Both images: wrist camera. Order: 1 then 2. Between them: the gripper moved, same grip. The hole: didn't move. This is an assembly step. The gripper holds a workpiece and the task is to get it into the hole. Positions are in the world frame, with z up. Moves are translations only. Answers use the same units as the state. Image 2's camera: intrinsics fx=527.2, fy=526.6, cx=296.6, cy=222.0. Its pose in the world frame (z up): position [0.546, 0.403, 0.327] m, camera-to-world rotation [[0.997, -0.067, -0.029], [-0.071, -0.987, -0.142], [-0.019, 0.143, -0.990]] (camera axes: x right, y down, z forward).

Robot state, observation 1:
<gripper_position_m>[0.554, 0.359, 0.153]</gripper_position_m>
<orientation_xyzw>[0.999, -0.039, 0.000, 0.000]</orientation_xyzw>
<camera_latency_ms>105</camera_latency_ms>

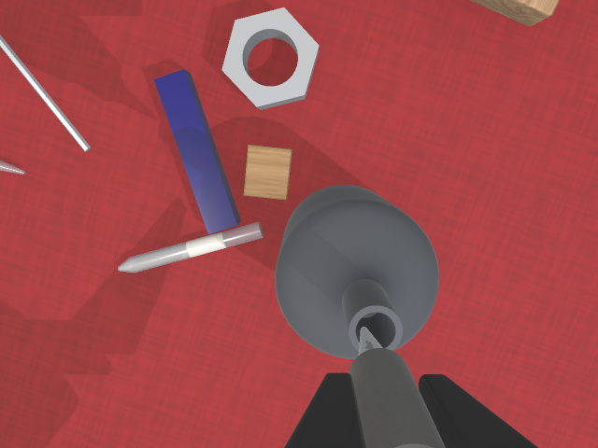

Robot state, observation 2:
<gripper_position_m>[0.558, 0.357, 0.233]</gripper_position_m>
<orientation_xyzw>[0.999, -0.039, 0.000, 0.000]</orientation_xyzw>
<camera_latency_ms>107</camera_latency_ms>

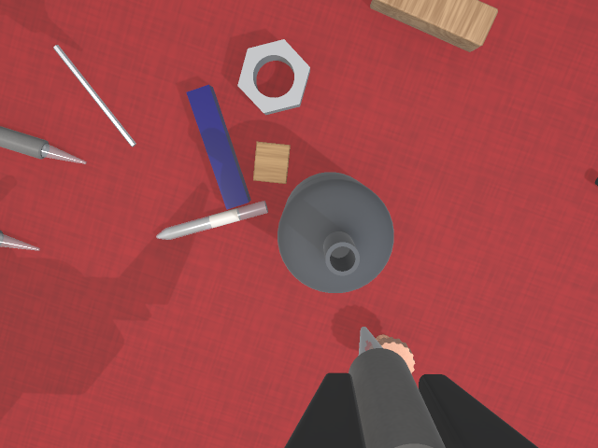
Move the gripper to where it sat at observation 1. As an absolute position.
[0.554, 0.359, 0.153]

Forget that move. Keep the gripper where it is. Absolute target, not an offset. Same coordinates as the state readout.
[0.558, 0.357, 0.233]

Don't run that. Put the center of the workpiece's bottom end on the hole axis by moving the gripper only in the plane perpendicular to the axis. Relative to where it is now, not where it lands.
[0.000, 0.000, 0.000]
